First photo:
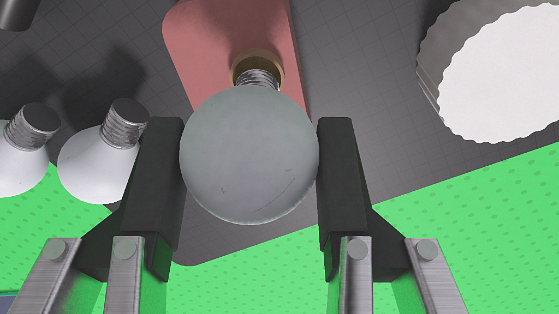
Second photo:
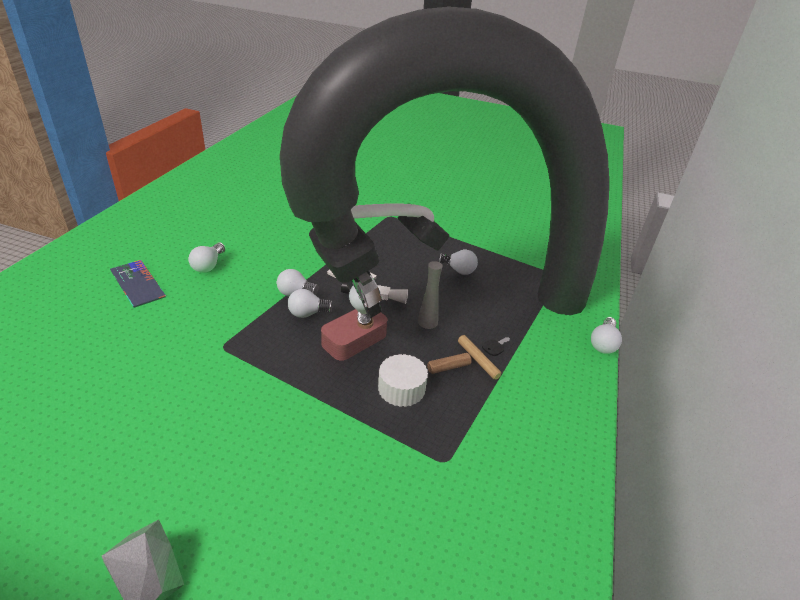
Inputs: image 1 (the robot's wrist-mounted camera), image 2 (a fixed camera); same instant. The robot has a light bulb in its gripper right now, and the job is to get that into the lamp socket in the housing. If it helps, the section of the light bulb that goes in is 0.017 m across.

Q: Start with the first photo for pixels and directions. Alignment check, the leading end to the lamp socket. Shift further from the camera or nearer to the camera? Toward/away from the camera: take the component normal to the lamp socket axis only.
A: nearer

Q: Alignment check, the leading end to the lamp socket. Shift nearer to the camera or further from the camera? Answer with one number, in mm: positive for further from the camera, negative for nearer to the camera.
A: -2.1

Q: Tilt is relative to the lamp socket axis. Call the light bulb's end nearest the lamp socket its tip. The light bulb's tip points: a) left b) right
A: a

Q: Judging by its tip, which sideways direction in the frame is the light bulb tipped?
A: Left

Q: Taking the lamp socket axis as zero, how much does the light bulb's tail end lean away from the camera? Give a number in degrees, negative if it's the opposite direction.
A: 1

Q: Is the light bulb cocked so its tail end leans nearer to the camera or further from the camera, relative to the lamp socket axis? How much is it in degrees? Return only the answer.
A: 1 degree further

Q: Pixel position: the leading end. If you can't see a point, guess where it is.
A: x=257, y=88

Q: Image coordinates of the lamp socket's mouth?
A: x=256, y=79

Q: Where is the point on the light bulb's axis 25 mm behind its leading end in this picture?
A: x=253, y=126

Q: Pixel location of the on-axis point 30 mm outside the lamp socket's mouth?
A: x=248, y=123

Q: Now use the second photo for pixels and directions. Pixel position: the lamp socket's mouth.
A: x=365, y=320

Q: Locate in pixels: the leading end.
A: x=364, y=319

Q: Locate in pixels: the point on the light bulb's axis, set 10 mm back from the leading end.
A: x=364, y=313

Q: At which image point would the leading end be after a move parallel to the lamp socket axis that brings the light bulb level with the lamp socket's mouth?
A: x=364, y=321

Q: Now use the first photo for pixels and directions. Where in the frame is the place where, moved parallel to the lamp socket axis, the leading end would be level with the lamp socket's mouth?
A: x=257, y=85

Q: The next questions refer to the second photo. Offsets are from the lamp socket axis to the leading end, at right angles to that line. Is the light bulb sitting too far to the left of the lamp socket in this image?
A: Yes

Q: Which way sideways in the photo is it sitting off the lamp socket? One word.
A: left
